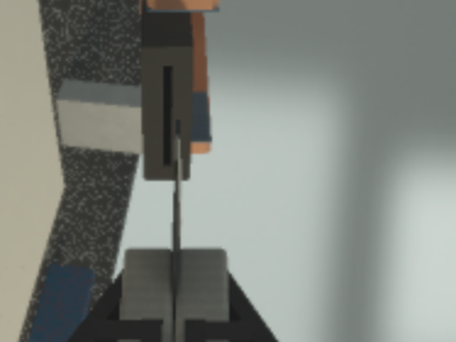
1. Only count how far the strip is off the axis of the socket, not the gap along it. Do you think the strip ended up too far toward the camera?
Yes
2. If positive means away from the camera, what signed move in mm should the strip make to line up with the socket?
+2.4 mm
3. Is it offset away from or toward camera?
Toward
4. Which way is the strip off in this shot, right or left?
It's off to the right.
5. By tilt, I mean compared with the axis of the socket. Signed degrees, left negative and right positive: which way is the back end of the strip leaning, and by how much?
-3°
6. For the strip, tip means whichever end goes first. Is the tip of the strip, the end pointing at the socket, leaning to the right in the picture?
Yes
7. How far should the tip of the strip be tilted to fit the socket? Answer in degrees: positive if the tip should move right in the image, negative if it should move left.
-3°
